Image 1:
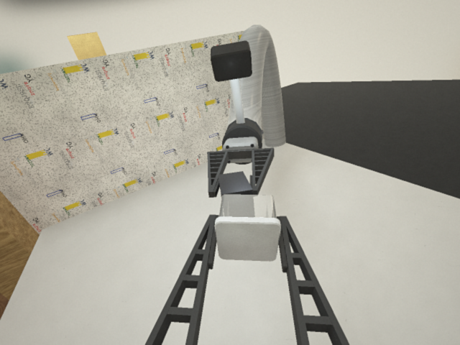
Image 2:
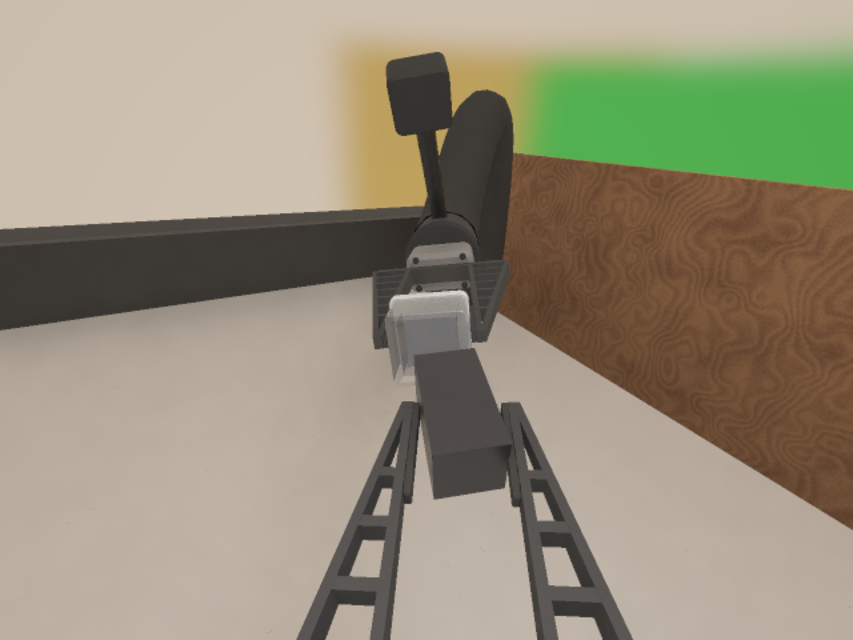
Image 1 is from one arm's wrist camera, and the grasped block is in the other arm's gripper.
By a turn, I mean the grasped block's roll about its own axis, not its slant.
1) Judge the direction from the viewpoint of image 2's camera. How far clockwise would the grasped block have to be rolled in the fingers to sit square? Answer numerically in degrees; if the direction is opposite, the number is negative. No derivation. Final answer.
-2

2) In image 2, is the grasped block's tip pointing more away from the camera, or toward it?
Away
